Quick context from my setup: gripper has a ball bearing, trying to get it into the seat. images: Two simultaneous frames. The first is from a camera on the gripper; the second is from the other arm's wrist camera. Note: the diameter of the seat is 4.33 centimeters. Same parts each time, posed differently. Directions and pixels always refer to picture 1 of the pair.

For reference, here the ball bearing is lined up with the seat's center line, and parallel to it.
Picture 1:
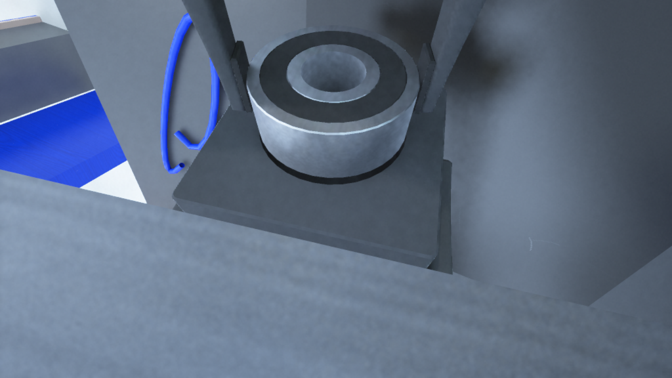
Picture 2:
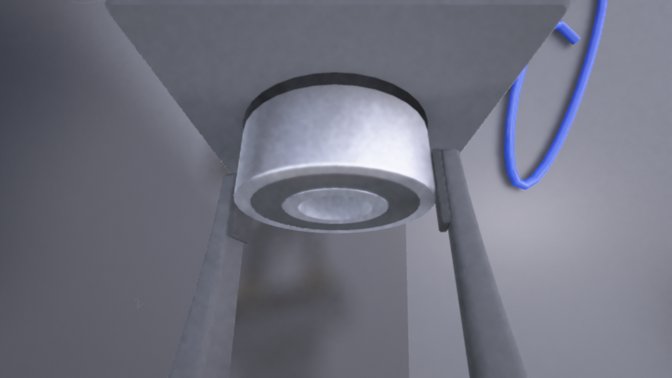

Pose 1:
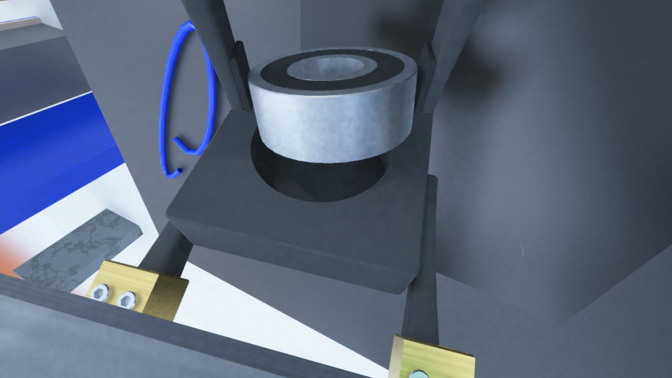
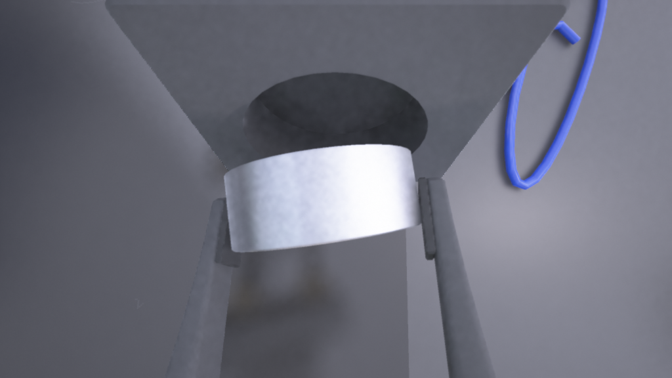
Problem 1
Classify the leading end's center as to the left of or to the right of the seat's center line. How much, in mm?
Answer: 4.0 mm right
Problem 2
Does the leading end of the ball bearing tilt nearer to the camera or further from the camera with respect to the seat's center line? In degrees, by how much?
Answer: 19.3° nearer
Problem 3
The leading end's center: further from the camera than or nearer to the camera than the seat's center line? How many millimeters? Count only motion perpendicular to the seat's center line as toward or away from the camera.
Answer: 0.2 mm further
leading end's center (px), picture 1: [335, 122]
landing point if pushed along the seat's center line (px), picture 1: [335, 141]
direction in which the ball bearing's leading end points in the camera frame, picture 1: [0.05, 0.80, 0.60]
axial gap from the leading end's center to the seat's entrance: 7.6 mm

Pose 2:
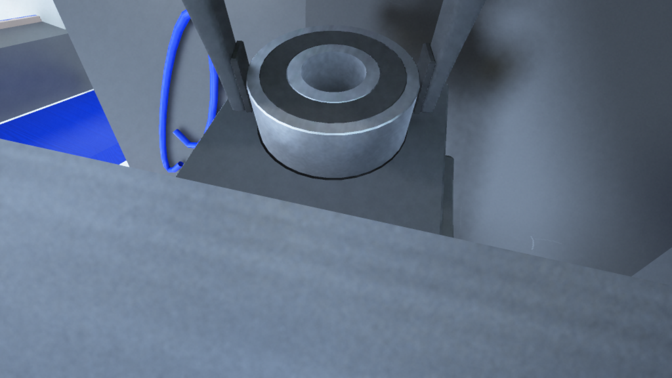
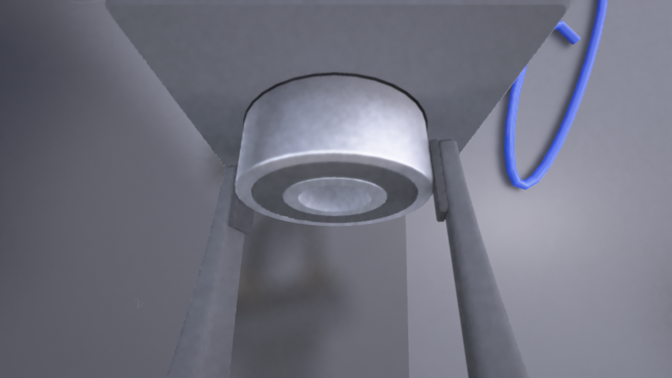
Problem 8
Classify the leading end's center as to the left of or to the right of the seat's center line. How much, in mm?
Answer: 0.2 mm right
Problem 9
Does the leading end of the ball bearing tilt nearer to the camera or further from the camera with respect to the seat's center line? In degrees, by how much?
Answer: 0.2° further
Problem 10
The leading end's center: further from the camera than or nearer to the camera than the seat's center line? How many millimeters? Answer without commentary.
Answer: 0.2 mm further
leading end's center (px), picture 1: [333, 117]
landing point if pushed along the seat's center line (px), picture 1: [333, 118]
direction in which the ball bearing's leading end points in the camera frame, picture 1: [-0.02, 0.55, 0.83]
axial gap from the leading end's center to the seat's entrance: 0.2 mm

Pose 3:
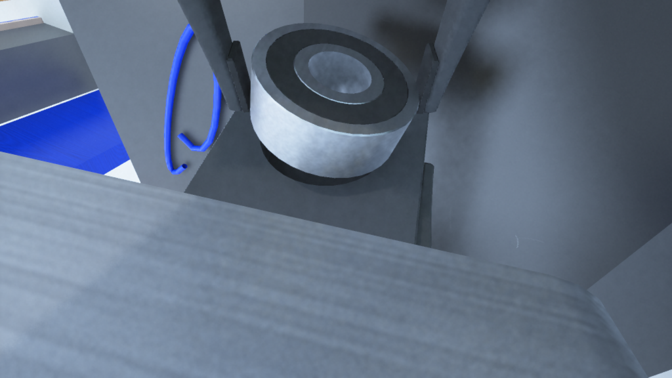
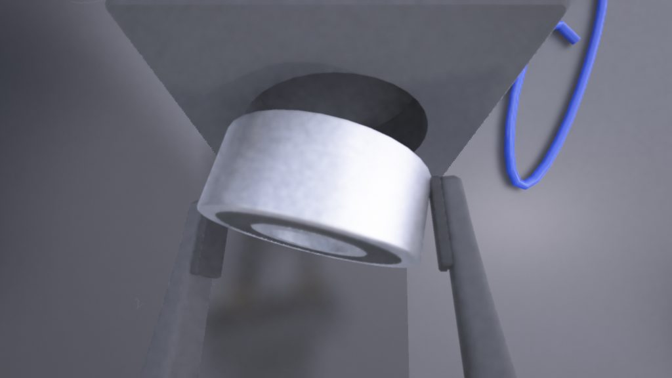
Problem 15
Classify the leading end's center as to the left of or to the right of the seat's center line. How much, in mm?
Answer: 0.2 mm right
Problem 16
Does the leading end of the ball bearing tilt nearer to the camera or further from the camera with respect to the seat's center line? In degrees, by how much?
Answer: 0.4° nearer
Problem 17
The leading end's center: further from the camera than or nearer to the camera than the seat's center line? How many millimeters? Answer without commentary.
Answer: 5.4 mm nearer
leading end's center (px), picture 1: [326, 117]
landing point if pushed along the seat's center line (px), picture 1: [327, 143]
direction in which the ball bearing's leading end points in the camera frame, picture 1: [-0.25, 0.55, 0.80]
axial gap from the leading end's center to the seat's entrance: 11.0 mm
